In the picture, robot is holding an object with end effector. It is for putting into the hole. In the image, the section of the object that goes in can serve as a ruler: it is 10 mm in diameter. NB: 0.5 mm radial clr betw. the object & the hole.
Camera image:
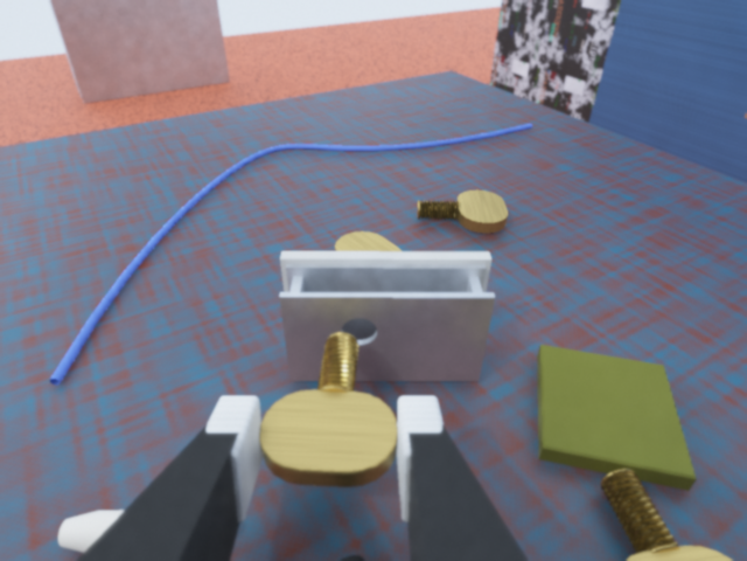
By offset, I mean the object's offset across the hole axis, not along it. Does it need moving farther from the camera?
Yes.
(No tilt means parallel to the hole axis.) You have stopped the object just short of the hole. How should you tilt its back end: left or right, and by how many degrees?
Right, 3°
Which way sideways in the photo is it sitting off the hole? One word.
left
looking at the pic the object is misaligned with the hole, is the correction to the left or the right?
to the right
